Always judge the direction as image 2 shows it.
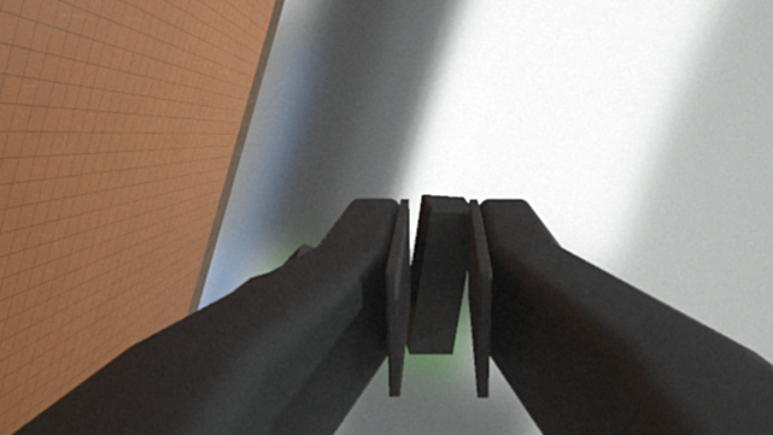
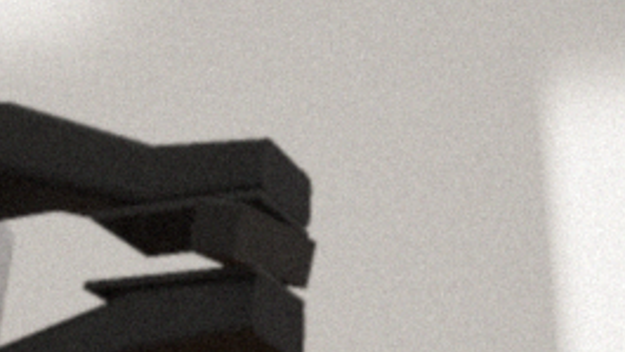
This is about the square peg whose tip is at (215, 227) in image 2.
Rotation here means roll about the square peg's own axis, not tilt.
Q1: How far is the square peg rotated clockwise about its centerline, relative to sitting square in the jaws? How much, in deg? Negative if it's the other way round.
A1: +13

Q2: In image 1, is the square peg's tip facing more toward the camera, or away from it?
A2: away

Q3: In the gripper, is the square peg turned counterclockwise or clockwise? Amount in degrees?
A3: 13° clockwise
